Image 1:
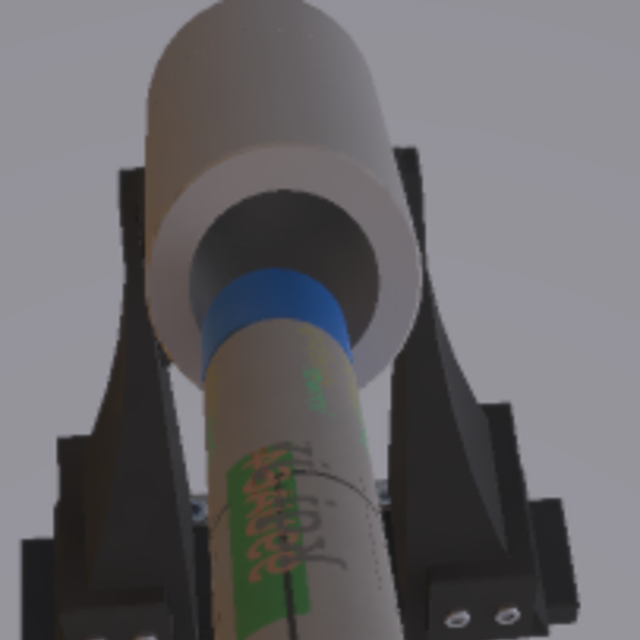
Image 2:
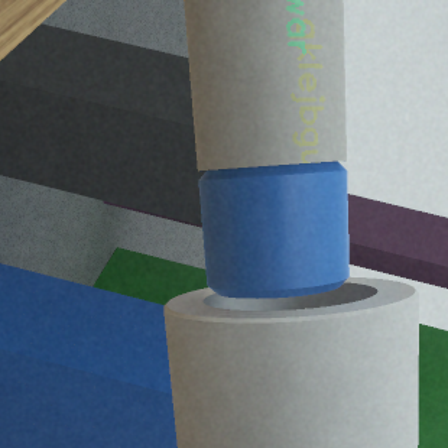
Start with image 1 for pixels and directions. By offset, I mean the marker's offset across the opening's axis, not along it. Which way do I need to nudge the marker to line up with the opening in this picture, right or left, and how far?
Right, 1.9 mm

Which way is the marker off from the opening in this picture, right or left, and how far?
Left, 1.9 mm

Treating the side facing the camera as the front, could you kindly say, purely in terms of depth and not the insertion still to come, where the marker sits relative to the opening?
Behind it
